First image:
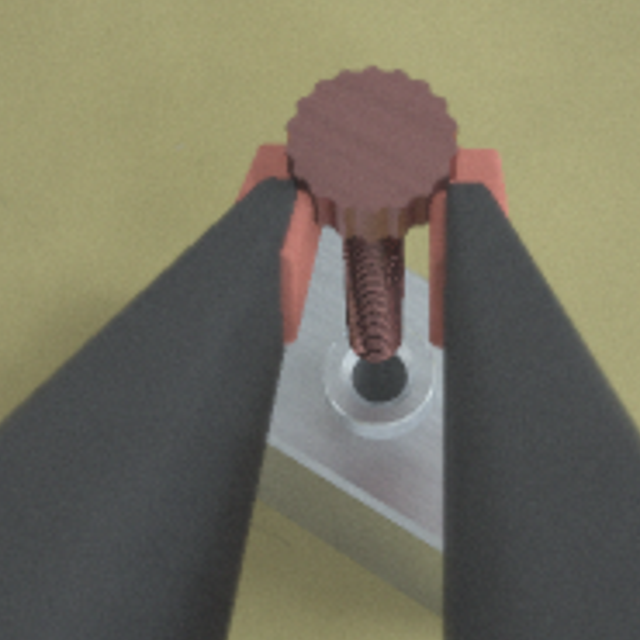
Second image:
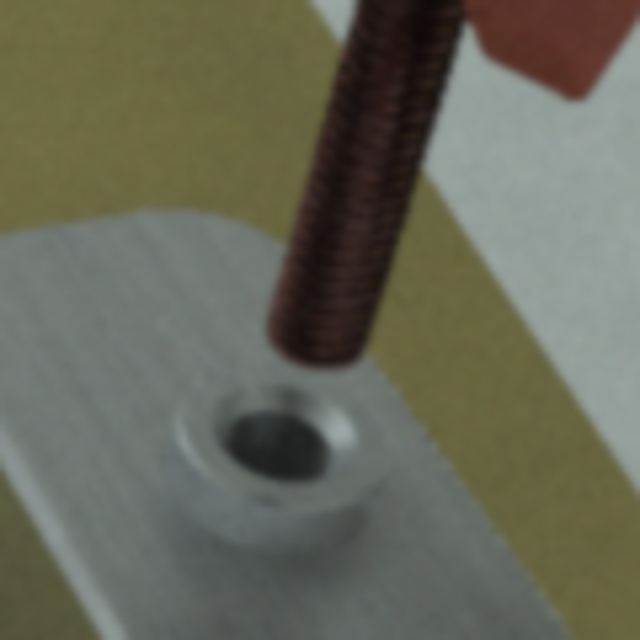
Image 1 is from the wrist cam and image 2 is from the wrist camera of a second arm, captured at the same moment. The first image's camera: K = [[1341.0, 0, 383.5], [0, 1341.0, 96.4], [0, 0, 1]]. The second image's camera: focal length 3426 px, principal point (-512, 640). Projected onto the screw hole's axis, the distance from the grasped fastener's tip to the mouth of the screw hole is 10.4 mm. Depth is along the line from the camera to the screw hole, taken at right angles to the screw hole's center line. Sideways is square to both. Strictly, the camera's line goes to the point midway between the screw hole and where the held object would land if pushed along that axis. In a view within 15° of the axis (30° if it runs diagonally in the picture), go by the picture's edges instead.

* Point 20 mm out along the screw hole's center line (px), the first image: (376, 313)
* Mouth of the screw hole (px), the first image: (379, 372)
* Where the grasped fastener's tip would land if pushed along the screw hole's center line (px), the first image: (376, 367)
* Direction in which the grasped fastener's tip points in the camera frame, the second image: [-0.05, 0.69, 0.72]
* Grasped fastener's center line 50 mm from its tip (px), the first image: (372, 146)
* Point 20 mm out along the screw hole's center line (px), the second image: (346, 235)
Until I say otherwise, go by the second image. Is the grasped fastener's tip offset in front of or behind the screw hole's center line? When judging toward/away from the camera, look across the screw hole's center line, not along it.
In front
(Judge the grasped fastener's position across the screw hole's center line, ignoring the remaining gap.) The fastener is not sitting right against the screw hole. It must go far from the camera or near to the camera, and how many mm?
Far from the camera, by 1 mm.
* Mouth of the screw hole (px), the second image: (283, 433)
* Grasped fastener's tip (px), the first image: (375, 337)
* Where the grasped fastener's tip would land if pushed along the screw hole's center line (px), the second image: (282, 440)
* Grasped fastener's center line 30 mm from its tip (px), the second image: (410, 14)
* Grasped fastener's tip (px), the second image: (314, 340)
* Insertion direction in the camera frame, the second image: [-0.06, 0.69, 0.72]
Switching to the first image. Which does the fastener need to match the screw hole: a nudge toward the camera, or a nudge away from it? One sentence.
It needs a nudge toward the camera.
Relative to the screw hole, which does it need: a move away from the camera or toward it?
toward
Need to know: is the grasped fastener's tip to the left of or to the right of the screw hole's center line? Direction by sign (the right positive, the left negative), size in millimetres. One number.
0
